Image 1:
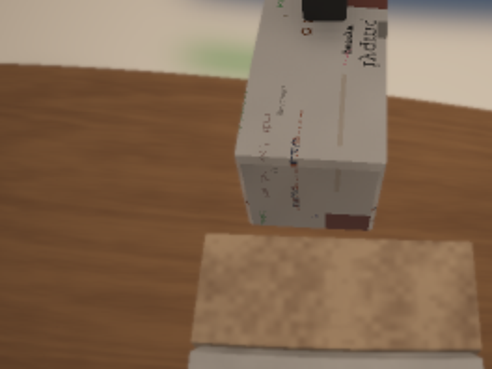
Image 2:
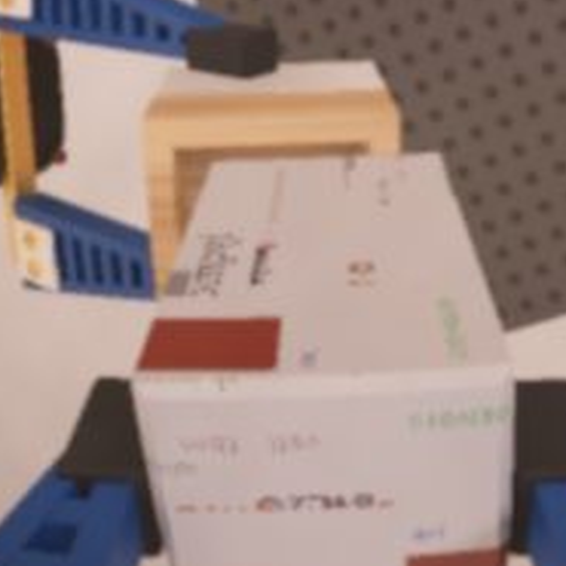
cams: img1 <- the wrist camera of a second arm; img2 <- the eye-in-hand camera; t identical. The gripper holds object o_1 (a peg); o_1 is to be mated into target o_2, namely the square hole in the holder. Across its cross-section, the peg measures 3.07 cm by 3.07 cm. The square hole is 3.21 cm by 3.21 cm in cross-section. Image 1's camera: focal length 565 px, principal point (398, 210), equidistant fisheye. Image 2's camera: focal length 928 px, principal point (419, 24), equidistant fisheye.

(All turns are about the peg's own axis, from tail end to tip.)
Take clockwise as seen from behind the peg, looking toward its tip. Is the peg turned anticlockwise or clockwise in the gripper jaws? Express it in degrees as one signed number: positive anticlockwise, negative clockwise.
3.1
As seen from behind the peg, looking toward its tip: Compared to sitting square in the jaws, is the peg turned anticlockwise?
yes
